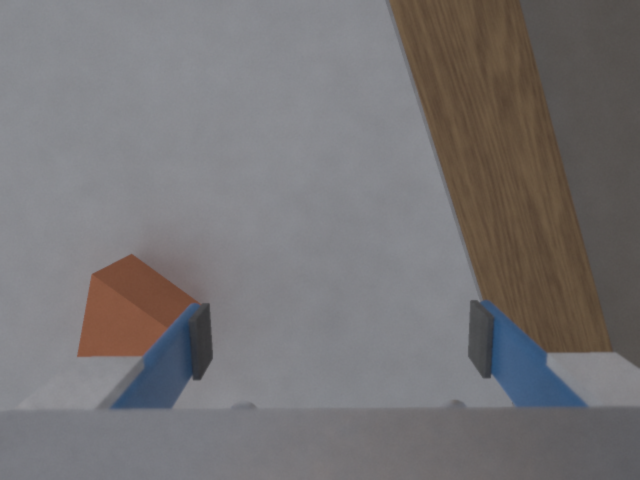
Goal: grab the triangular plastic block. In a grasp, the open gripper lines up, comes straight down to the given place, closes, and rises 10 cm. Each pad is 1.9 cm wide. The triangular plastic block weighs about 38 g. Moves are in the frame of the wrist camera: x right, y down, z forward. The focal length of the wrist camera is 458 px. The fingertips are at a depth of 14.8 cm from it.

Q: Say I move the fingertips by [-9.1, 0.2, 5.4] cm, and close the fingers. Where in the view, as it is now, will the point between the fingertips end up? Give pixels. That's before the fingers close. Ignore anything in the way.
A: [128, 310]

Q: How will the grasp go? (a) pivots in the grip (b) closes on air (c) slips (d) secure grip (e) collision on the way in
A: d
